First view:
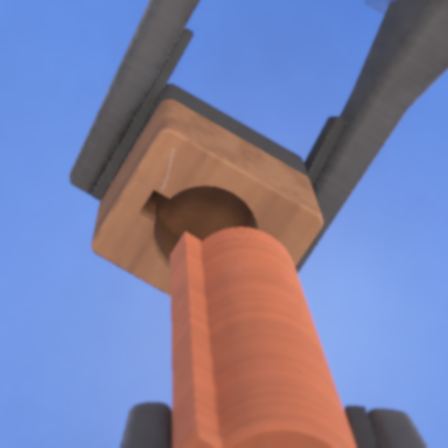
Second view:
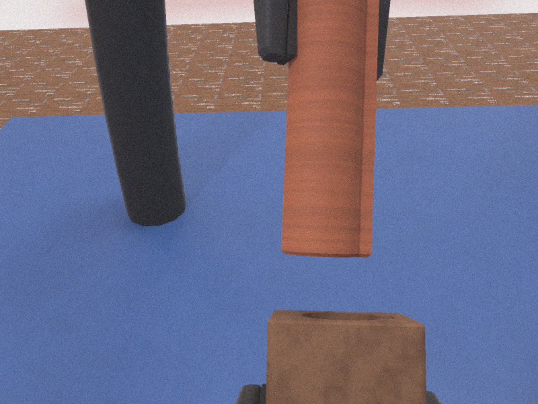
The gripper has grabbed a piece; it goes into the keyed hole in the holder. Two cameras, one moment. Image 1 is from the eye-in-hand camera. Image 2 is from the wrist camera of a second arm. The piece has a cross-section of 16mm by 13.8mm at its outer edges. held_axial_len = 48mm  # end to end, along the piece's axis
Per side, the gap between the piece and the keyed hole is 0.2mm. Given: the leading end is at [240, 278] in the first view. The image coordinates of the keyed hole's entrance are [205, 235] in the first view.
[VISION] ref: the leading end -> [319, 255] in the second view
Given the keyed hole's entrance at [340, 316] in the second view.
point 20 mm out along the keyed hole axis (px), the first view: [209, 304]
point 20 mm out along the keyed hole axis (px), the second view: [341, 205]
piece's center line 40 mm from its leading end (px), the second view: [326, 37]
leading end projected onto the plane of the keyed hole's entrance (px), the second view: [318, 316]
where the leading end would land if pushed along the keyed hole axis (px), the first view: [235, 243]
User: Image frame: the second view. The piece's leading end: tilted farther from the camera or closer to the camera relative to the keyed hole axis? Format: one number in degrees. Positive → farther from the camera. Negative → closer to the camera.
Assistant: 4
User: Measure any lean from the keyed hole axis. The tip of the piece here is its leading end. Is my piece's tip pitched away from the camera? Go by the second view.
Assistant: Yes.
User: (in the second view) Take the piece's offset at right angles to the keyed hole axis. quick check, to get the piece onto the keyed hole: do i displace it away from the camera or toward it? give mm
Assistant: away from the camera, 1.3 mm
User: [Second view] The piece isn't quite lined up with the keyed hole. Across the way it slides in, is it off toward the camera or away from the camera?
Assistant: toward
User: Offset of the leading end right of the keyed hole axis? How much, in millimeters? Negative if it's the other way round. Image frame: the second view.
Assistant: -3.9
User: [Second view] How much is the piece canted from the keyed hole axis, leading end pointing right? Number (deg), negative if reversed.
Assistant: -2
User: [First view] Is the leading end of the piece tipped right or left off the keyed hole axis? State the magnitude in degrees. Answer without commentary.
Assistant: left, 1°
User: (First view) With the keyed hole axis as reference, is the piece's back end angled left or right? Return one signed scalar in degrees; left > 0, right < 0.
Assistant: -1
